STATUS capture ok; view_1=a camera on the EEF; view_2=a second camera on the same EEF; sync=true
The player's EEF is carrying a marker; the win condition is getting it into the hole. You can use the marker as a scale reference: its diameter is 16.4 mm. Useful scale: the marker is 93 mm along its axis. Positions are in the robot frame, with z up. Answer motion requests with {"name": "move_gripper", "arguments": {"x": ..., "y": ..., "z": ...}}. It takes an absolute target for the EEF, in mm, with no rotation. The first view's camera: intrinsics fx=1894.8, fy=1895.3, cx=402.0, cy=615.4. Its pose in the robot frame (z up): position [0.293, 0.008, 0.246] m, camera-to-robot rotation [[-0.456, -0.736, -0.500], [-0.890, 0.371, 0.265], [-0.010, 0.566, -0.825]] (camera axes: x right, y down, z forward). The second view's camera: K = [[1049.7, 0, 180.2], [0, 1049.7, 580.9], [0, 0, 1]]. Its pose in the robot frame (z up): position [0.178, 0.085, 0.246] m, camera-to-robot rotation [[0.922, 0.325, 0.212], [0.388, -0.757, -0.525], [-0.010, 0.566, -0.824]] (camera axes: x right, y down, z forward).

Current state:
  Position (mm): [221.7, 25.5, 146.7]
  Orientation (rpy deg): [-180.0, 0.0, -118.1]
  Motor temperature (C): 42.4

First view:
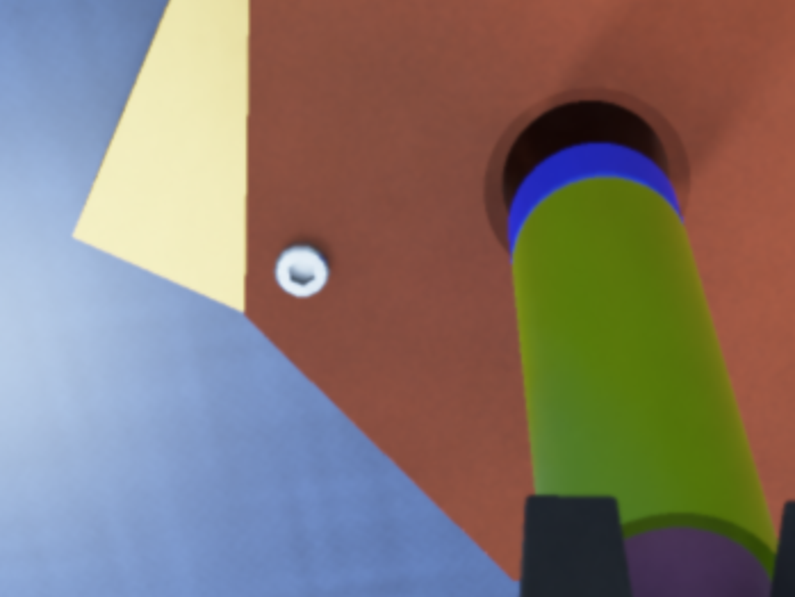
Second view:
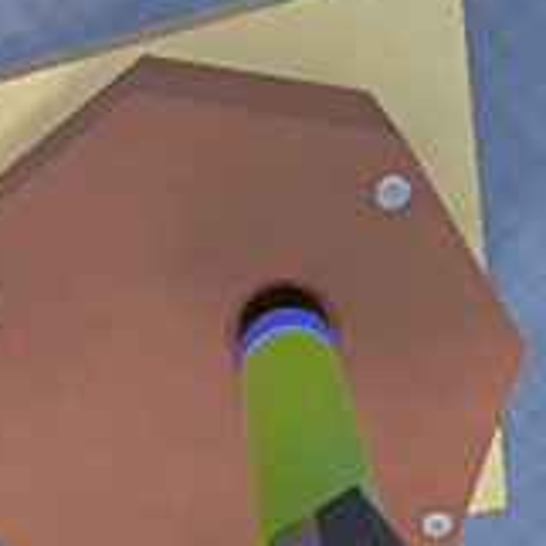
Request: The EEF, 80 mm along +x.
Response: {"name": "move_gripper", "arguments": {"x": 301.7, "y": 25.5, "z": 146.7}}
